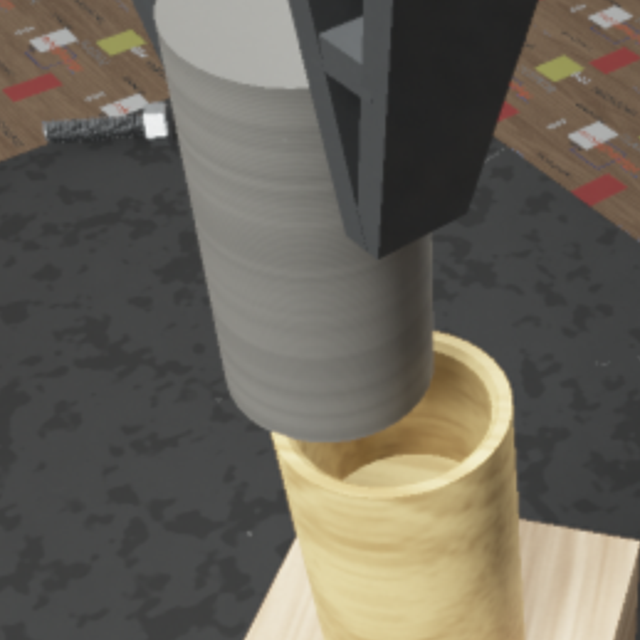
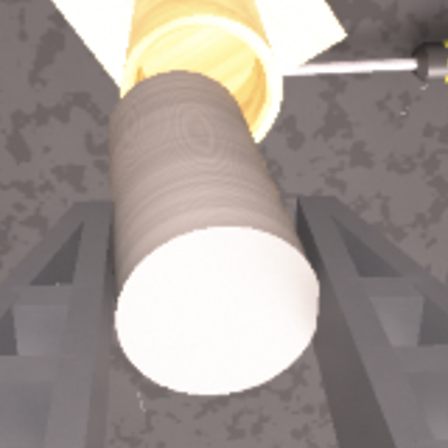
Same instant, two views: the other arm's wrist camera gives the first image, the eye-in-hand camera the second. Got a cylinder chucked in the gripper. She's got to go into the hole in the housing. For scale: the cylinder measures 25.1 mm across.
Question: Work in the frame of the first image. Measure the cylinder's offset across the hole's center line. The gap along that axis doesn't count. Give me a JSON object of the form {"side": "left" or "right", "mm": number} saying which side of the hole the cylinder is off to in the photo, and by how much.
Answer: {"side": "left", "mm": 6.6}
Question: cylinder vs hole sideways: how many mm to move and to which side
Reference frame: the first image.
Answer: 6.6 mm, right
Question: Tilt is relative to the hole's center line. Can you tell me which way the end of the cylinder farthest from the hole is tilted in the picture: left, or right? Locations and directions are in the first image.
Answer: Right
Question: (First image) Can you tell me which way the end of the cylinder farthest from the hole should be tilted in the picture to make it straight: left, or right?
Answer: Left
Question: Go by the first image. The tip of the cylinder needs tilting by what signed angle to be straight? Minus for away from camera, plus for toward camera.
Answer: +5°
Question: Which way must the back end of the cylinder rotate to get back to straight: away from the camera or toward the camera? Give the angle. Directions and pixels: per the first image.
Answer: Away from the camera, 5°
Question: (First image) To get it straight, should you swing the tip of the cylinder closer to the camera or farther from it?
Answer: closer
